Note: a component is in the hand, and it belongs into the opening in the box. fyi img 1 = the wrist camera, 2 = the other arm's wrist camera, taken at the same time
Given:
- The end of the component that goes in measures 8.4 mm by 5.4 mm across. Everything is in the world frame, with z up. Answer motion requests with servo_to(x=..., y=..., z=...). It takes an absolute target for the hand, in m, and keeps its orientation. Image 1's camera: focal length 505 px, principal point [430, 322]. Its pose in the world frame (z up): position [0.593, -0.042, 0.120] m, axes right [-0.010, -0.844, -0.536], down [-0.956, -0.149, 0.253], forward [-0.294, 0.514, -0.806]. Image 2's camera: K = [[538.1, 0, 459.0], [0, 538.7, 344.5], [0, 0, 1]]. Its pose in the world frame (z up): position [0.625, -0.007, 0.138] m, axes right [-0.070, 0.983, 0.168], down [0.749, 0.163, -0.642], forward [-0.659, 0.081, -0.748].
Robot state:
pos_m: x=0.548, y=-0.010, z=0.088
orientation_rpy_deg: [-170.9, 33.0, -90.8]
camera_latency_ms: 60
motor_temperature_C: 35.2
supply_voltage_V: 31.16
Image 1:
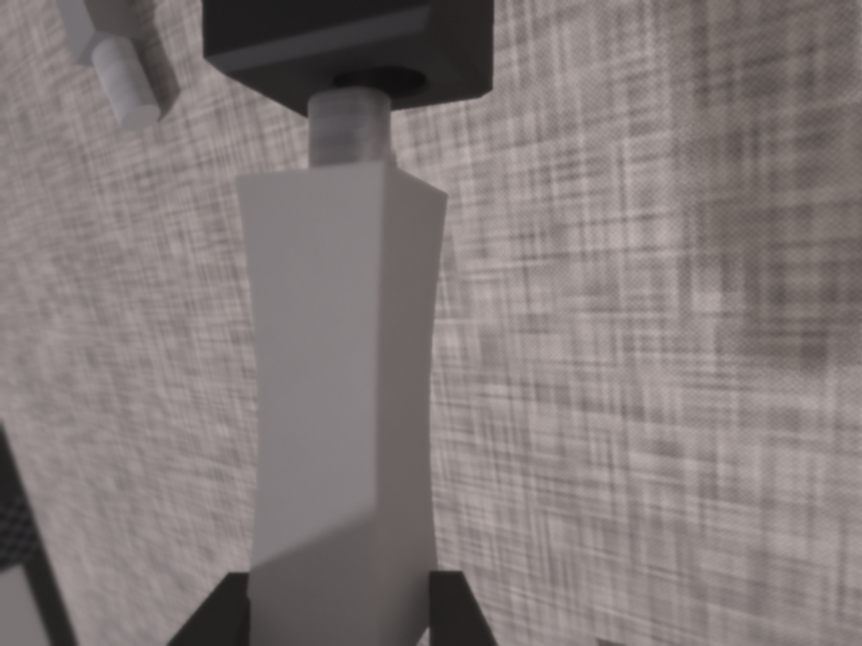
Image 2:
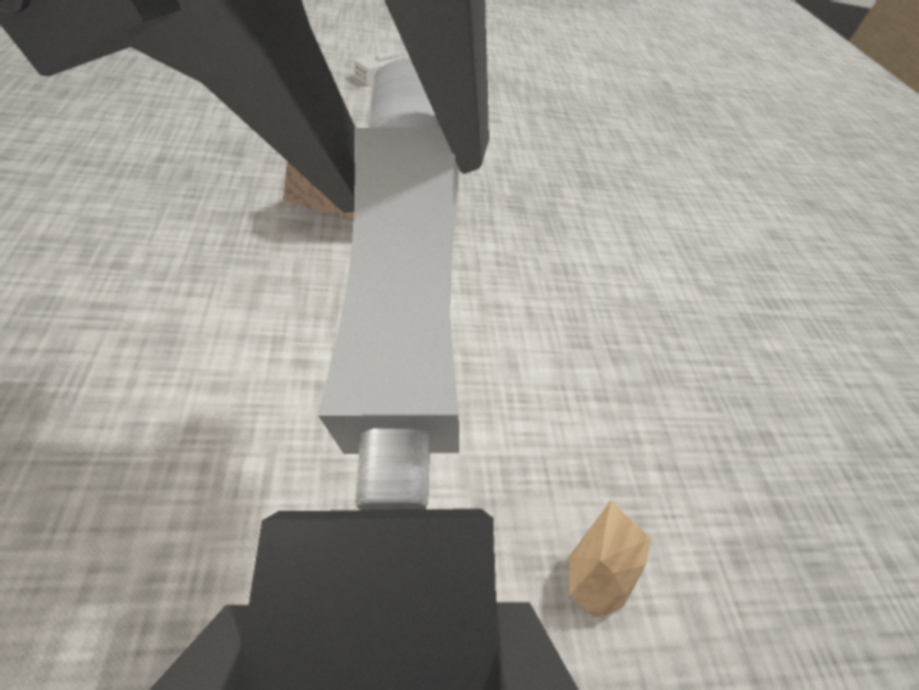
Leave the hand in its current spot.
servo_to(x=0.548, y=-0.010, z=0.088)
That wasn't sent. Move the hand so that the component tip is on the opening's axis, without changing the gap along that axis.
servo_to(x=0.548, y=-0.012, z=0.086)
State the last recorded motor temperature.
35.2 C
